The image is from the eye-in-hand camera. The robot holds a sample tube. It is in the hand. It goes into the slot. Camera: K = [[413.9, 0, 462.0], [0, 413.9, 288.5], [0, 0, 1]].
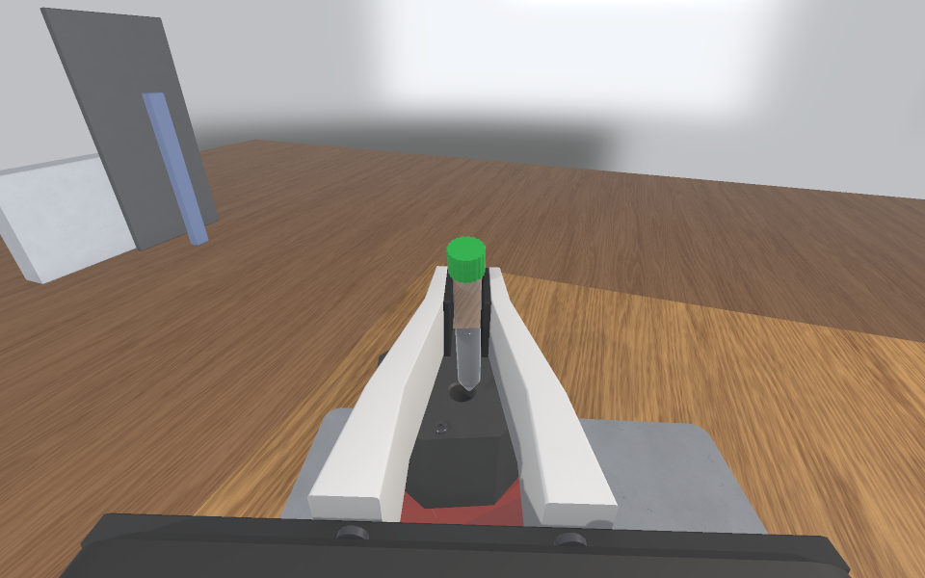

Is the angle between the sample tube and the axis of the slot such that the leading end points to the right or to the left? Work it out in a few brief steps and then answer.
Leading end at (469,388)
50 mm back along its center line: (467,317)
If it were straight, that would be at (472,296)
The difference has a component of 4.2 px to the left
At about 2.54 px/mm, that's 4.2 / 2.54 = 1.7 mm
Its back end leans asin(1.7 / 50) = 2° that way, so its leading end points to the right
So: Right
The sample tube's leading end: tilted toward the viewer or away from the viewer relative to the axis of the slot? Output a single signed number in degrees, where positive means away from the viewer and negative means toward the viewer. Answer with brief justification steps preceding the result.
If it were straight, the sample tube would be seen about 47° from end-on
It's seen about 32° from end-on
Its back end leans 47 - 32 = 15° toward the viewer, so its leading end points away from the viewer
So: 15
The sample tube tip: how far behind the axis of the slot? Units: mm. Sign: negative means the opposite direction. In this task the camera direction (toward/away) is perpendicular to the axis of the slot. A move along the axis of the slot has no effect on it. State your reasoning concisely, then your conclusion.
Leading end at (469,388), slot at (461,391)
Gap along the axis ≈ 6.8 mm
Pushed straight in, it lands at (469,399)
Its miss has a component of 7.8 px toward the viewer
Scale that way ≈ 1.49 px/mm
Offset = 7.8 / 1.49 = 5.2 mm
So: -5.2
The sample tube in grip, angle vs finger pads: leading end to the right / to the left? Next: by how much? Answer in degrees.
2 degrees right
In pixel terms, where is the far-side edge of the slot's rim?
(461,382)
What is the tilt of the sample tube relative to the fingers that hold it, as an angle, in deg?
75
